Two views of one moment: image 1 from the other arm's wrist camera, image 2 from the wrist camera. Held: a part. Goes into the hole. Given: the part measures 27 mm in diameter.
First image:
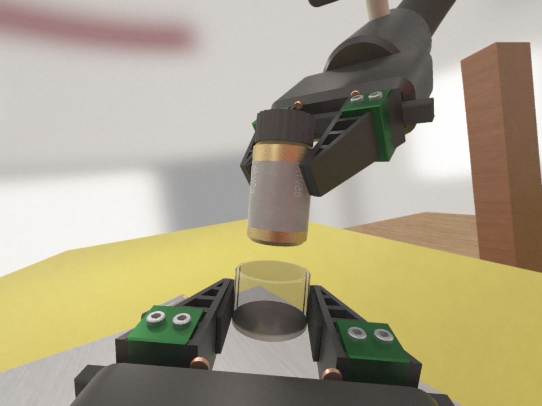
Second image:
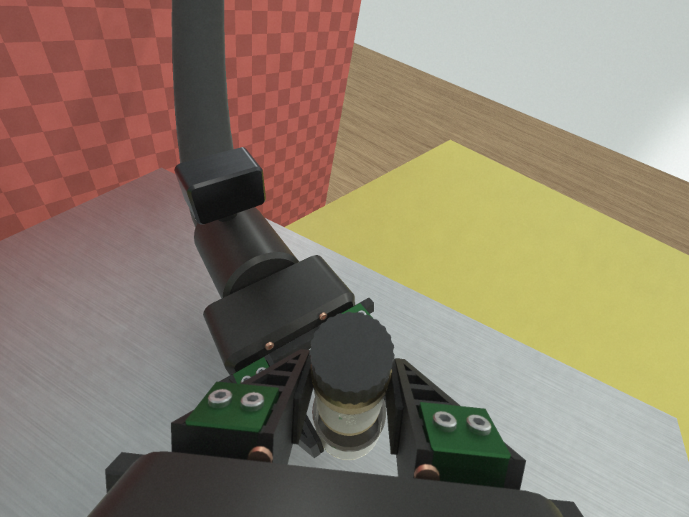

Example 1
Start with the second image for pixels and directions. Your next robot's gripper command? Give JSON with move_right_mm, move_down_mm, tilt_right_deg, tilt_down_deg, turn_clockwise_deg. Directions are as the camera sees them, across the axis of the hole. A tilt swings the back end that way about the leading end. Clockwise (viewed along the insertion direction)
{"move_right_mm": 0.6, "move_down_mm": -0.3, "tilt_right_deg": 0, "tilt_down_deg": 0, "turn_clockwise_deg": 0}
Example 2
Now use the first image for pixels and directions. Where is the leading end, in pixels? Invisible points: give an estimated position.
(276, 240)
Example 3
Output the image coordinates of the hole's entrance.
(273, 269)
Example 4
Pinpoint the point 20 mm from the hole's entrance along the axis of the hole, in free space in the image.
(276, 225)
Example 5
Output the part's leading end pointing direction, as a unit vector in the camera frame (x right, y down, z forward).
[-0.08, 1.00, 0.05]
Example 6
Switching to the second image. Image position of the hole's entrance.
(349, 409)
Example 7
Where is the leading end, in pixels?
(348, 401)
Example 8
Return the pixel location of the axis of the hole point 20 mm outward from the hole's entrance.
(350, 396)
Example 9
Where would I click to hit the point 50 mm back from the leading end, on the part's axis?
(351, 355)
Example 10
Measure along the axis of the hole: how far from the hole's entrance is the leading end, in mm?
13.3 mm
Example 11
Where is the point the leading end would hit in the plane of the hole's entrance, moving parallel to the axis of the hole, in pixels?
(348, 410)
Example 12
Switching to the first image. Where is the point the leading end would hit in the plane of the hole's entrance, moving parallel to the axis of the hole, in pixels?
(274, 269)
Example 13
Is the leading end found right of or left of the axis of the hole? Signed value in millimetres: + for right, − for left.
+0.6
